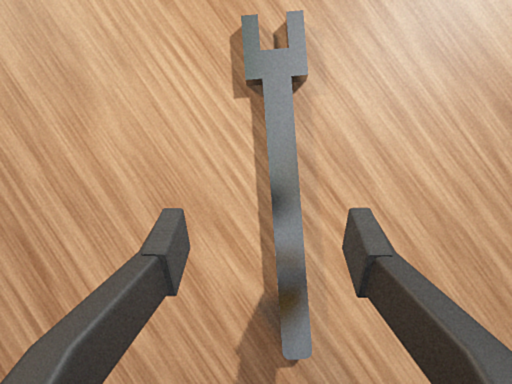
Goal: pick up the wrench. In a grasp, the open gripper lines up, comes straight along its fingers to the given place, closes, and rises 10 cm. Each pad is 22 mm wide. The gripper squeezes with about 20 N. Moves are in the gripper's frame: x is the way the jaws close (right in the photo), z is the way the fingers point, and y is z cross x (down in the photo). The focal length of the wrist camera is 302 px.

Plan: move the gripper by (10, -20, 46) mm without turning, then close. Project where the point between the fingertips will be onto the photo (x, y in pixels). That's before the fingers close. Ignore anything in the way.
(282, 147)

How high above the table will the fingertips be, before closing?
11 mm

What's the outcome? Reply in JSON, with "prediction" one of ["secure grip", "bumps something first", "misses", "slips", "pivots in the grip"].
{"prediction": "secure grip"}
